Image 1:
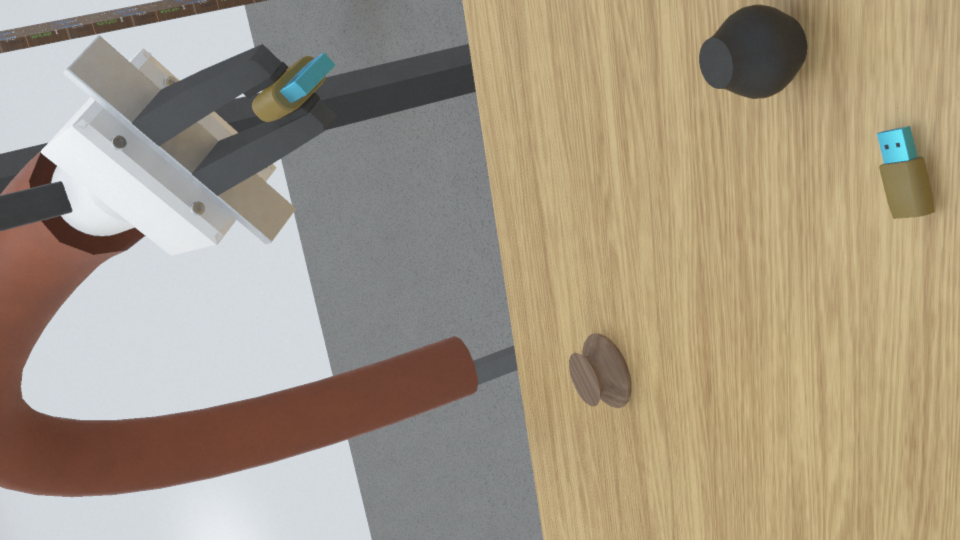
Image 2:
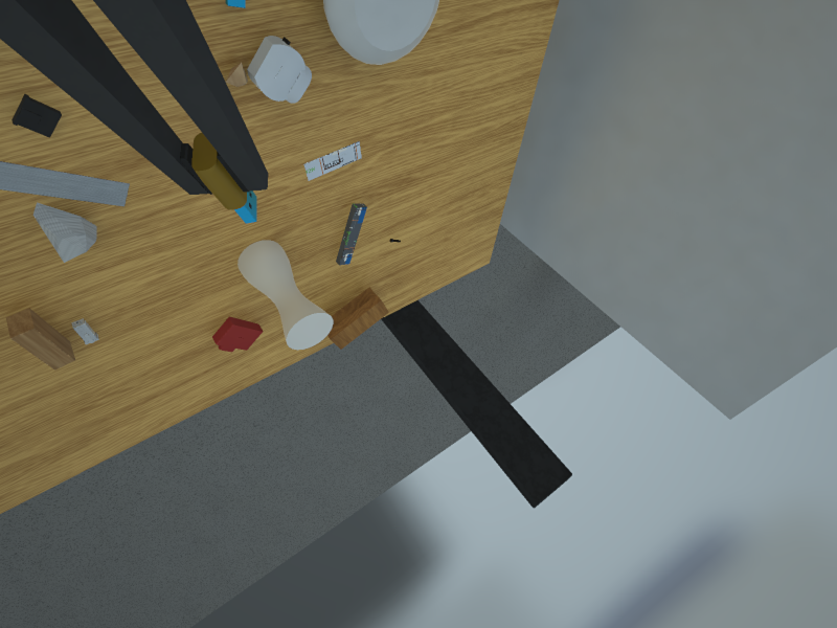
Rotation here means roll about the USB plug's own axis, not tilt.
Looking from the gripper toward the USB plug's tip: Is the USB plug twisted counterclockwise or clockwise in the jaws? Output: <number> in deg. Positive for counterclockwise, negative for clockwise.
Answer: 5

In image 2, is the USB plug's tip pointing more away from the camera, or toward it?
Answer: away

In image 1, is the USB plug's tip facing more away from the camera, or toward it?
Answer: toward
